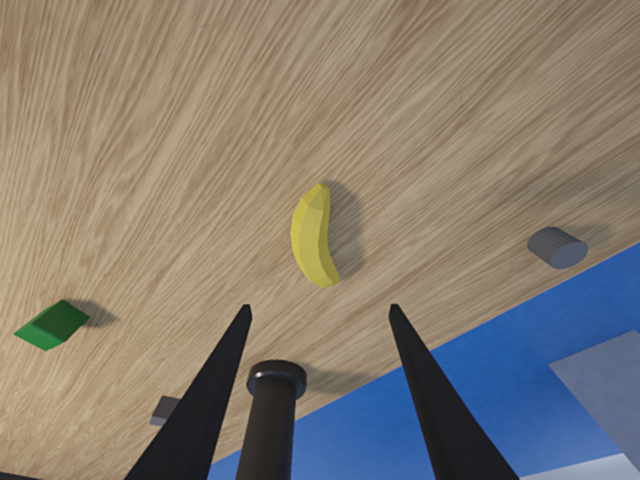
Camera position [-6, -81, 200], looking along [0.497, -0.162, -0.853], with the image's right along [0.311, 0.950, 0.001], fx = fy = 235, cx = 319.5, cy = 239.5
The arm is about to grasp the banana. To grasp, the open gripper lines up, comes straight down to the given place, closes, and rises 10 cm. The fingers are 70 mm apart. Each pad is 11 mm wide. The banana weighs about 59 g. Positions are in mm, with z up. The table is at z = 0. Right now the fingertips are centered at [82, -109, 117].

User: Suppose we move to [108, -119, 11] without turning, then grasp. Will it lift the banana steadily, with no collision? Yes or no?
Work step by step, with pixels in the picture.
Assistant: Open fingertips: [282, 243] and [355, 243]
Their height above the table: 11 mm
Way in: clear.
The fingers overlap it by 18 mm from their tips.
Width at the pads: 34 mm
Once gripped, the pads press on it about 5° from head-on.
Weight: about 59 g
Center of mass: [314, 246], 4 mm horizontally from the middle of where it's gripped
The pads can hold that.
Answer: Yes

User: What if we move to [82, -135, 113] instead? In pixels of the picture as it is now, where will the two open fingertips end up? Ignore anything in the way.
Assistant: [211, 314] and [340, 313]

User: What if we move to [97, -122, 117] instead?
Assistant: [242, 332] and [370, 332]

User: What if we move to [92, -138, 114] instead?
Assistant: [214, 328] and [339, 327]

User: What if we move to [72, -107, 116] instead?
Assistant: [246, 293] and [389, 293]

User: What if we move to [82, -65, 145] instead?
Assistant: [339, 341] and [526, 340]

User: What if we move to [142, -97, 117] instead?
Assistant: [312, 369] and [424, 368]

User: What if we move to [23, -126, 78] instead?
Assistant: [190, 186] and [321, 186]

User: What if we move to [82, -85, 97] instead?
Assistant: [298, 272] and [423, 272]
